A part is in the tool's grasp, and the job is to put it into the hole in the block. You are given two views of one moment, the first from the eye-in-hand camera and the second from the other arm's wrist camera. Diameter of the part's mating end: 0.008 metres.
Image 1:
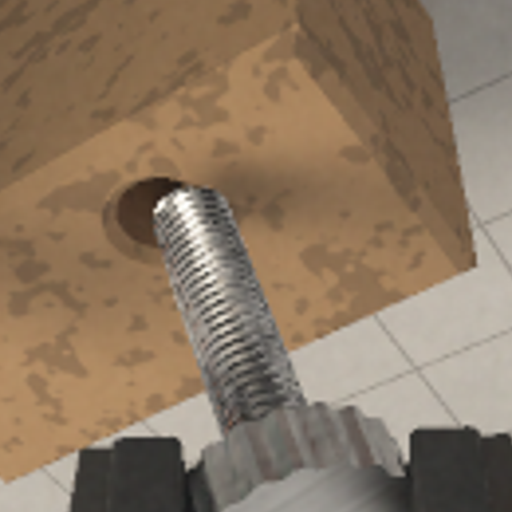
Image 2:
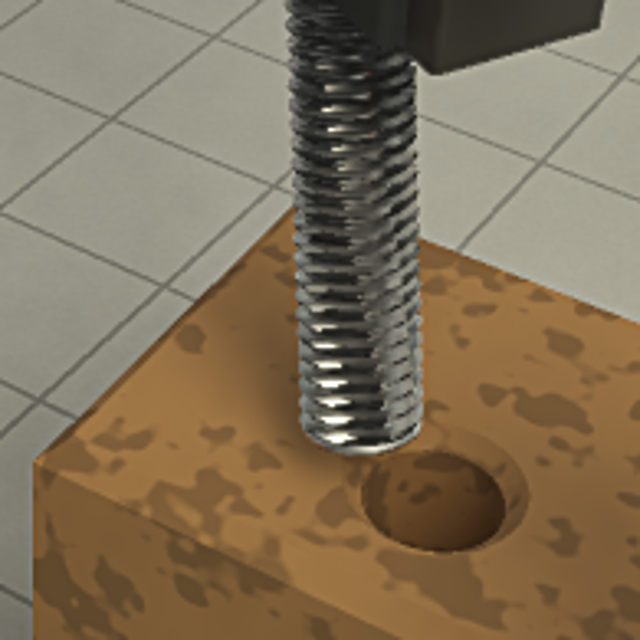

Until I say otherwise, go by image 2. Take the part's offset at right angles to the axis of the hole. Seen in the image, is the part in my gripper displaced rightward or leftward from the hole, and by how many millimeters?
Leftward, 5.2 mm
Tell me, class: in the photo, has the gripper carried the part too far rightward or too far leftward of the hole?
It has carried it too far leftward.
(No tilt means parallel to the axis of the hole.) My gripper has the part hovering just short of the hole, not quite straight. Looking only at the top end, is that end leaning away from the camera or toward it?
Away from the camera.
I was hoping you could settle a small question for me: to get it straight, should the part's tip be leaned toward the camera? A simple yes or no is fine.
No
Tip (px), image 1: x=189, y=214
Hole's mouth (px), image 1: x=161, y=222
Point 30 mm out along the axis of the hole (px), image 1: x=148, y=444
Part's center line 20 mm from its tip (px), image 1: x=241, y=356
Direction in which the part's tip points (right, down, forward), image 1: [-0.28, -0.73, 0.62]
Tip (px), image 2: x=361, y=428
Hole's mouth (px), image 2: x=435, y=485
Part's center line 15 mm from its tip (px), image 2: x=355, y=215
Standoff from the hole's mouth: 3.8 mm
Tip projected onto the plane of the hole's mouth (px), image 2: x=356, y=470
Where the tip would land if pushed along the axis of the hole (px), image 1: x=191, y=190
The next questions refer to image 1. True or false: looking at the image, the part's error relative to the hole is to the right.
True
